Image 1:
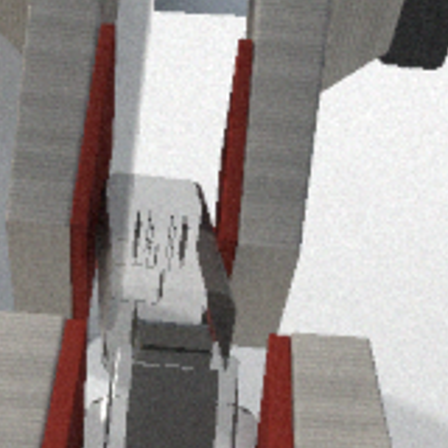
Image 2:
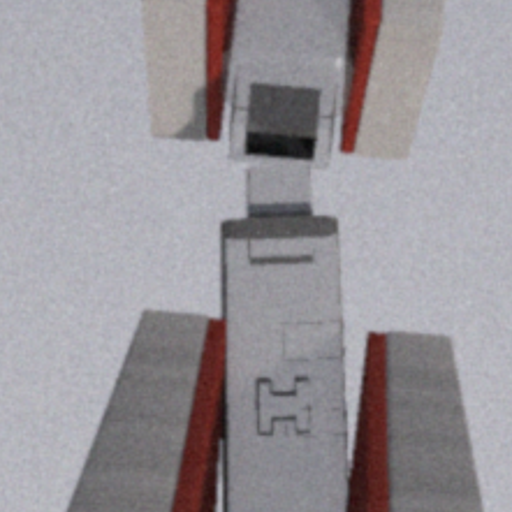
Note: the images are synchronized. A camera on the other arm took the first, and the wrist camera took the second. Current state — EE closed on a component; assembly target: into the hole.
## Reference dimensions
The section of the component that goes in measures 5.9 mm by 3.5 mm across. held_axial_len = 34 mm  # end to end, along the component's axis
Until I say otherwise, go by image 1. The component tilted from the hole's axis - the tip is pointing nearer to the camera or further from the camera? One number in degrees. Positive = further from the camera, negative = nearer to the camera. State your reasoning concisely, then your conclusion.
Tip at (174, 366)
30 mm back along its center line: (151, 228)
If it were straight, that would be at (190, 166)
The difference has a component of 59.2 px further from the camera
At about 8.39 px/mm, that's 59.2 / 8.39 = 7.1 mm
Its tail end leans asin(7.1 / 30) = 14° that way, so its tip points nearer to the camera
Final answer: -14
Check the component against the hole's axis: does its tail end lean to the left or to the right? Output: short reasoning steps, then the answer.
Tip at (174, 366)
30 mm back along its center line: (151, 228)
If it were straight, that would be at (190, 166)
The difference has a component of 34.3 px to the left
At about 10.04 px/mm, that's 34.3 / 10.04 = 3.4 mm
Its tail end leans asin(3.4 / 30) = 7° that way, so its tip points to the right
Final answer: Left
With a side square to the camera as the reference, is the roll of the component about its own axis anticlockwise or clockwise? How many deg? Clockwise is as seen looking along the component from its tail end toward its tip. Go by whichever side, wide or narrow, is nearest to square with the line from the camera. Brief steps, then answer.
Across its tip, its midline runs from (137, 363) to (210, 369)
Square to the camera, that would run from (138, 372) to (210, 359)
So it's rolled about 17° anticlockwise
Final answer: 17 degrees anticlockwise
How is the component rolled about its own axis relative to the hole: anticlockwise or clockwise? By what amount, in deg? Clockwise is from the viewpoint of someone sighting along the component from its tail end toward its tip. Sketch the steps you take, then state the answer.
Across its tip, its midline runs from (137, 363) to (210, 369)
Matched to the hole, that would run from (137, 365) to (211, 366)
So it's rolled about 5° anticlockwise
Final answer: 5 degrees anticlockwise
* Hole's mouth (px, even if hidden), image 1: (174, 388)
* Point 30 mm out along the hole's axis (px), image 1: (190, 181)
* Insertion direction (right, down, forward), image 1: [-0.01, 0.47, -0.88]
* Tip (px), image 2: (279, 170)
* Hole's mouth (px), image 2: (280, 146)
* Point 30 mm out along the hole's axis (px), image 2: (250, 461)
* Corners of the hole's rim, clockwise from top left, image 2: (245, 131), (317, 137), (313, 161), (244, 154)
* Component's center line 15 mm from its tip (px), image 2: (282, 331)
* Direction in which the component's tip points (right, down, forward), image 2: [-0.04, -0.94, 0.33]
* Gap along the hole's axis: 2.6 mm
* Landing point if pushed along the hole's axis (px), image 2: (281, 146)
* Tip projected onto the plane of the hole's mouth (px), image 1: (172, 388)
